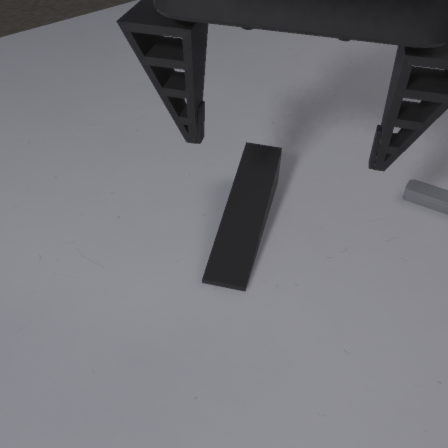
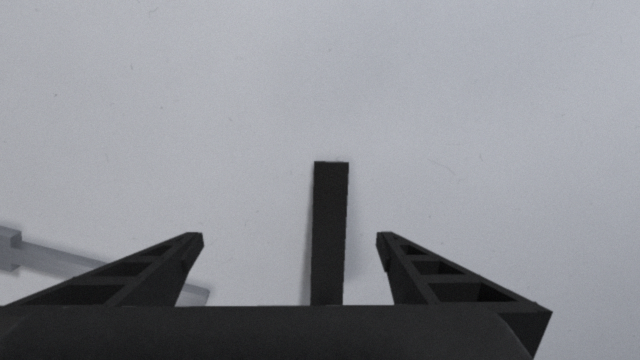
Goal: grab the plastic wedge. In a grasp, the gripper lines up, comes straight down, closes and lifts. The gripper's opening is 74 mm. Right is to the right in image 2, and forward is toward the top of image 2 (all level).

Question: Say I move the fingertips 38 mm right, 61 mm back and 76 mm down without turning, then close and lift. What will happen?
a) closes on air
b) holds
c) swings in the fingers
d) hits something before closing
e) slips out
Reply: b
